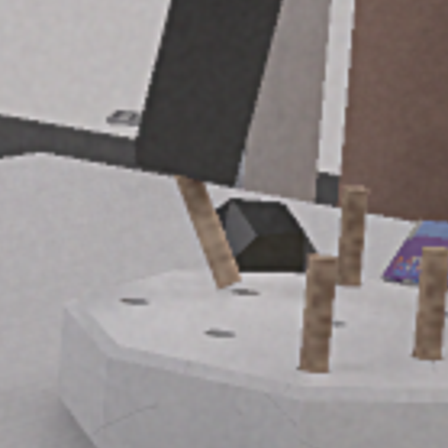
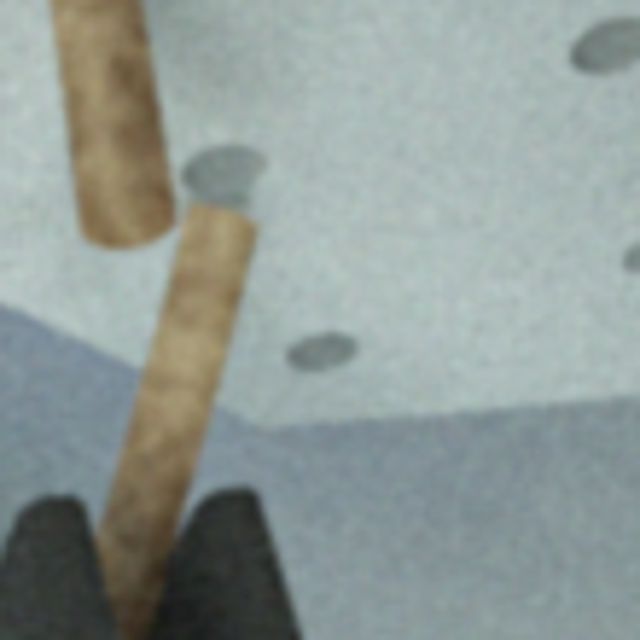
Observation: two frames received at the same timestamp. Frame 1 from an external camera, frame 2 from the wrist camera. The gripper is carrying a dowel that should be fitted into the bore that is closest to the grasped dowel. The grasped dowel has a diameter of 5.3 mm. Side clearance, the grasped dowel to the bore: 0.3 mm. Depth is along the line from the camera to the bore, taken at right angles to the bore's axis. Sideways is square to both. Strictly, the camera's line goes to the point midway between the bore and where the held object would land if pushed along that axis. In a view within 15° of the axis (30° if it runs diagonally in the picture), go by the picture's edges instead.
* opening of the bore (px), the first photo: x=245, y=292
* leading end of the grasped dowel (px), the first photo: x=230, y=285
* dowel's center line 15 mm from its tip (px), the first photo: x=202, y=214
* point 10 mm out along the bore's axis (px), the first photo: x=249, y=243
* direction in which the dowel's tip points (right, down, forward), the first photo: [0.37, 0.91, -0.18]
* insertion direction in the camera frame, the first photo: [-0.08, 1.00, 0.05]
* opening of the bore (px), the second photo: x=223, y=170
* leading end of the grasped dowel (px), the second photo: x=223, y=217
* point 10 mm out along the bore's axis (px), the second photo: x=245, y=300
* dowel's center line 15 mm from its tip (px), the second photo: x=165, y=435
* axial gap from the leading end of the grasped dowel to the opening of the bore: 1.4 mm
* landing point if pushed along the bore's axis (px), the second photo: x=220, y=199
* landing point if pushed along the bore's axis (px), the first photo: x=229, y=292
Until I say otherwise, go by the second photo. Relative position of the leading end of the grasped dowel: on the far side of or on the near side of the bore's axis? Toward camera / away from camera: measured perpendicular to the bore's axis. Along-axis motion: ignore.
far side
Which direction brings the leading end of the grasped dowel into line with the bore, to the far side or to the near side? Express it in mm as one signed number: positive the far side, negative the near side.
-3.3
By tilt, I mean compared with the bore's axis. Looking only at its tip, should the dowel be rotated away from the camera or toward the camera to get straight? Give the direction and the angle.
Away from the camera, 19°
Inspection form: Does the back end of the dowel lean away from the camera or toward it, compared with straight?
The back end leans 19° away from the camera.
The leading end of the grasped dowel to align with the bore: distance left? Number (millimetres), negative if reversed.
-0.5
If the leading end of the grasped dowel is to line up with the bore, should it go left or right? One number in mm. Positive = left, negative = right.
-0.5
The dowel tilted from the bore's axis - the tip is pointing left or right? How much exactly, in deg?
24 degrees right
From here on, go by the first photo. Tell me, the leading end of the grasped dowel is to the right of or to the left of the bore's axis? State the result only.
left
